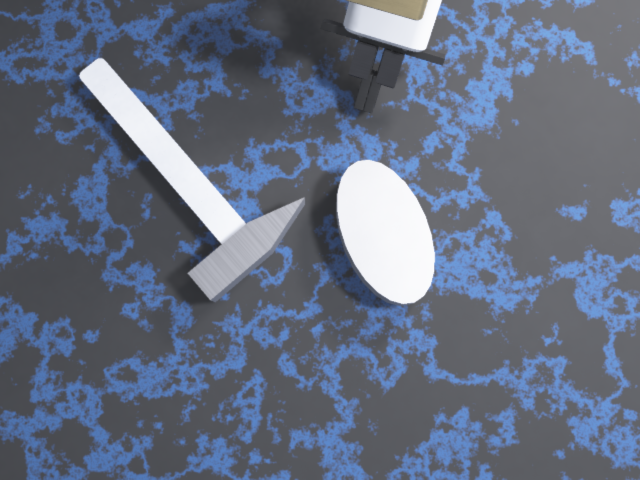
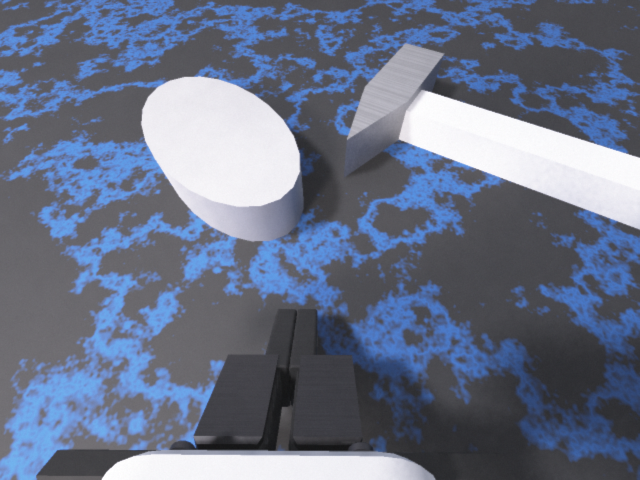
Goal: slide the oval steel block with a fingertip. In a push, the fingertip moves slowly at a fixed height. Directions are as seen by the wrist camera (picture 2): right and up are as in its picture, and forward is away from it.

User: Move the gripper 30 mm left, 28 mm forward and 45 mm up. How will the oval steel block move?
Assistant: It slides along with almost no turn.
